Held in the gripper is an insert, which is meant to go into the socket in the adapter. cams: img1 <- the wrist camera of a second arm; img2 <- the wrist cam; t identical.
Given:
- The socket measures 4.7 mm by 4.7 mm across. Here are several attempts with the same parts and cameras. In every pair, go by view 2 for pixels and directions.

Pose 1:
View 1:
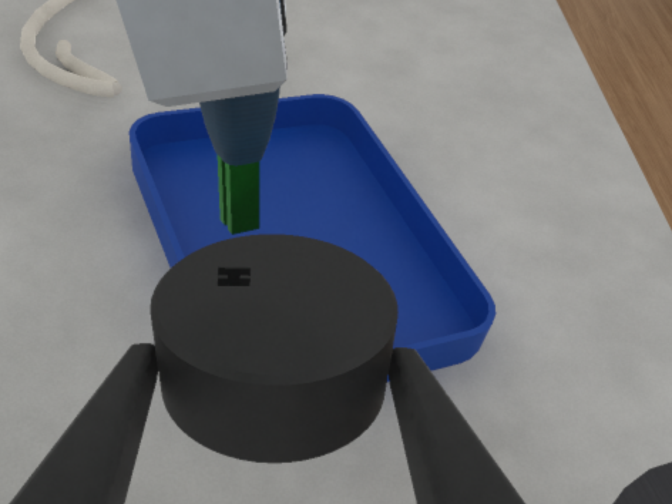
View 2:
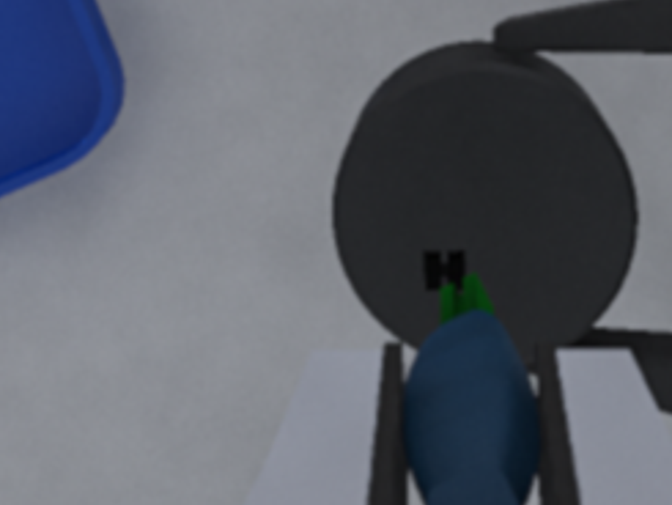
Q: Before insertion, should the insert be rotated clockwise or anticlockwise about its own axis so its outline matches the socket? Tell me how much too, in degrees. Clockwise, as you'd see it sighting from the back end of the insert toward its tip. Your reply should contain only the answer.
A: Clockwise, 25°
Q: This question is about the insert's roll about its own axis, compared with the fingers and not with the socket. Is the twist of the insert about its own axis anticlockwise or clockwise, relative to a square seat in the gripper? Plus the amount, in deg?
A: Anticlockwise, 25°
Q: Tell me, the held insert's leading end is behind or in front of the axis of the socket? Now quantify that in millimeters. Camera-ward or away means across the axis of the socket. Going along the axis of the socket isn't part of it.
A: In front, 1.3 mm
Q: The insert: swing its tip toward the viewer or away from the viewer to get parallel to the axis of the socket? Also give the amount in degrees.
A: 0°

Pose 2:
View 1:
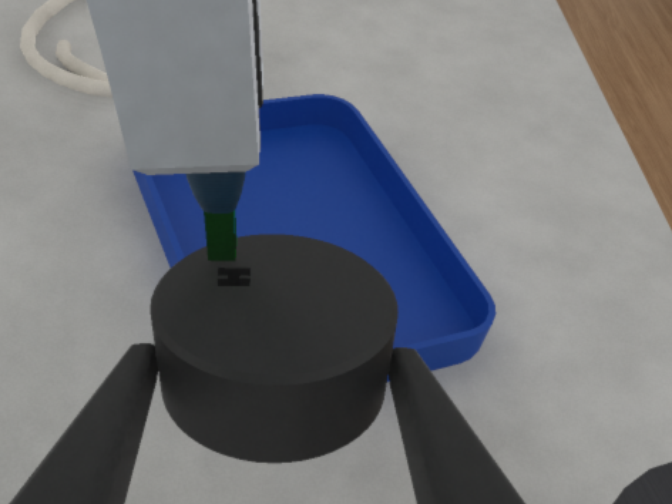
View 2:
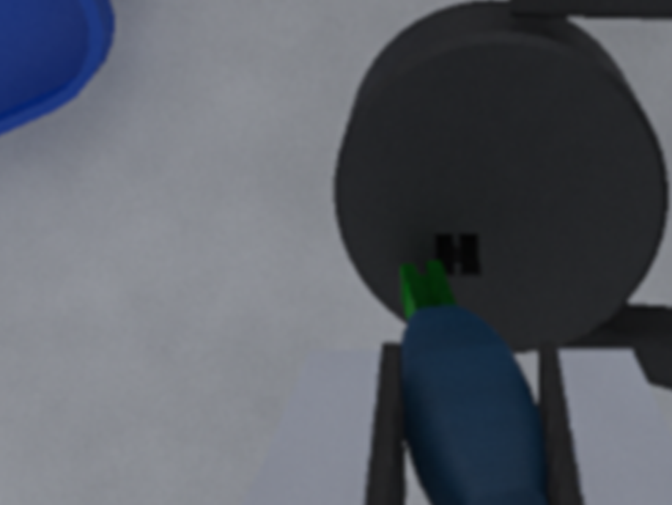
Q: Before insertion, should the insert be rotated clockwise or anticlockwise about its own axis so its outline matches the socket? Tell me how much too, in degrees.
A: 0°
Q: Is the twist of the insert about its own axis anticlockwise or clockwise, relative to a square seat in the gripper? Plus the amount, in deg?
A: 0°
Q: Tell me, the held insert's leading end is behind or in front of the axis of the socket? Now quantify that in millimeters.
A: Behind, 2.0 mm
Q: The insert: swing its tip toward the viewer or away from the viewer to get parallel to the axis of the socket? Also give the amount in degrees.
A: Toward, 1°
